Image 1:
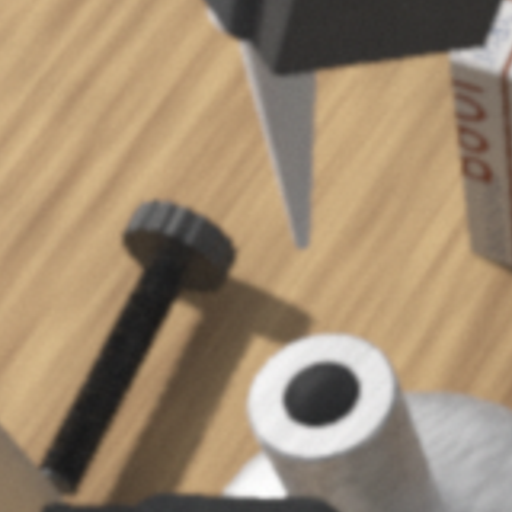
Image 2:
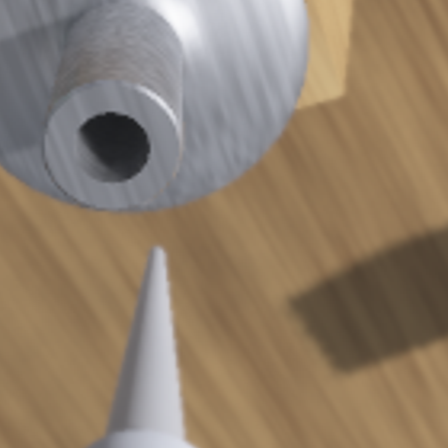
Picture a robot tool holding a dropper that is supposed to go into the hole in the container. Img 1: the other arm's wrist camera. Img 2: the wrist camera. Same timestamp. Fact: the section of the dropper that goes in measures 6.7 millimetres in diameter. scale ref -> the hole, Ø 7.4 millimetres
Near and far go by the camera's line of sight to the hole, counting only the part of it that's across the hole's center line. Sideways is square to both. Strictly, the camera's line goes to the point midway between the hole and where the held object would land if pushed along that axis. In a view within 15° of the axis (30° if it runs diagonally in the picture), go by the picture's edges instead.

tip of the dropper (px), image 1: (302, 244)
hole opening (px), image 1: (321, 394)
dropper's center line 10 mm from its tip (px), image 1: (293, 163)
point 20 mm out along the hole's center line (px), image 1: (264, 260)
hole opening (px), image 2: (111, 148)
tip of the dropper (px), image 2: (156, 253)
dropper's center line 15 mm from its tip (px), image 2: (149, 364)
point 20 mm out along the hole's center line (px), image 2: (100, 238)
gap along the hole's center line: 14.0 mm
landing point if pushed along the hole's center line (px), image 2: (158, 189)
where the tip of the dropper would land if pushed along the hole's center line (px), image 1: (339, 337)
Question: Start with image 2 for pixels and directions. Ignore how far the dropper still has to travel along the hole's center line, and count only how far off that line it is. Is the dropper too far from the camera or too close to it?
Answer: Too far from the camera, by 3.9 mm.
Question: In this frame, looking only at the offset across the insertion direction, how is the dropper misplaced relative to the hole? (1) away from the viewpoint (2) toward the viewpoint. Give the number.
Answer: 1
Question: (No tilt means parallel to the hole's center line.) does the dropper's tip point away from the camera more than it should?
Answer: no
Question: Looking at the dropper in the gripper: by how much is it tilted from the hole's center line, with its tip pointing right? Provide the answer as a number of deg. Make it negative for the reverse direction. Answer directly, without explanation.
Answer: 0.6
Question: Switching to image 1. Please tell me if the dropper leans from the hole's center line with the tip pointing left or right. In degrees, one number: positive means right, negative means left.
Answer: -9.9
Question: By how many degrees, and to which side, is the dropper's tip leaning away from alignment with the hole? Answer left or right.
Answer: 9.9 degrees, left
